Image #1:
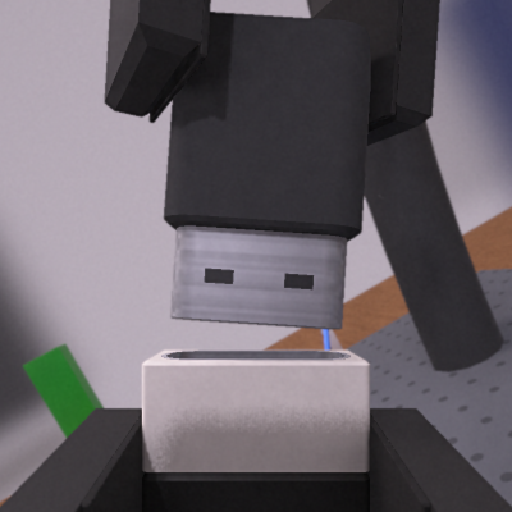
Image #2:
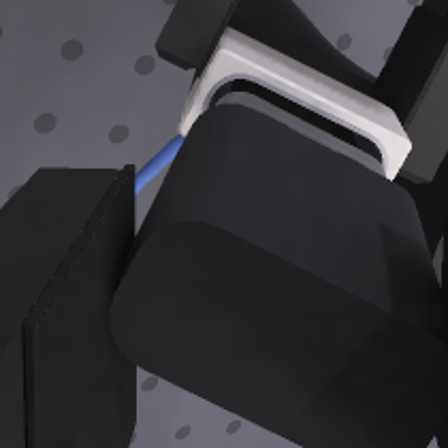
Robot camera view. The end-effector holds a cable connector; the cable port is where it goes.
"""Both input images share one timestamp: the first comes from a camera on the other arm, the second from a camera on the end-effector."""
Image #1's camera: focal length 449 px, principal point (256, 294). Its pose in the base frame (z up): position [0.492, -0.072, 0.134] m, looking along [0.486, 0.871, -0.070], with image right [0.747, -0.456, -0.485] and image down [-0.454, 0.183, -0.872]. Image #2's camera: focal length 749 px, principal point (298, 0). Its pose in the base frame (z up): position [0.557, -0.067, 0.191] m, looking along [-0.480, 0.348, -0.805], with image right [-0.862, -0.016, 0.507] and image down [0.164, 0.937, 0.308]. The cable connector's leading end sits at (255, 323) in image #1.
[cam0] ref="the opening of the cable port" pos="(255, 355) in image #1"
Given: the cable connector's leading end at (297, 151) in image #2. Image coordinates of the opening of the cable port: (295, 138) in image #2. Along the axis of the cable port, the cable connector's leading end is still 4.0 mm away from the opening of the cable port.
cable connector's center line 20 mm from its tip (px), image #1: (266, 169)
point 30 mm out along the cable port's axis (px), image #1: (255, 120)
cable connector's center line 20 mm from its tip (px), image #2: (292, 234)
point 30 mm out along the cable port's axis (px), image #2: (313, 271)
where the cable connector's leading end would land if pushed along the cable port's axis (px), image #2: (296, 138)
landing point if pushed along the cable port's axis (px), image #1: (255, 355)
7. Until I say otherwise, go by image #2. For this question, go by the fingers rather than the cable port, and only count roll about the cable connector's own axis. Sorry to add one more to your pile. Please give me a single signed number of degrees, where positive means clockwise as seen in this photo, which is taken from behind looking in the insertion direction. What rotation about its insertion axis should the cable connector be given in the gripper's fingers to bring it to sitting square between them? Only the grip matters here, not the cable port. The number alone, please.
-27
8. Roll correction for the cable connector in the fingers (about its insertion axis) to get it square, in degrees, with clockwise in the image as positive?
-27°
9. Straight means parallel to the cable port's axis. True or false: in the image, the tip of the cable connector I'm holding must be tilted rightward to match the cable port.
False
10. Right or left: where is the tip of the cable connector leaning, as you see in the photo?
right
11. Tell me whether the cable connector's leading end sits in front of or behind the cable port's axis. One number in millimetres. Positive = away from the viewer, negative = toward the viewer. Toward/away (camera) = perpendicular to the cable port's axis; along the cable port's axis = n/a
0.0
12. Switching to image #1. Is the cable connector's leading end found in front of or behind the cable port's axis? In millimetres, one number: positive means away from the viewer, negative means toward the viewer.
0.0
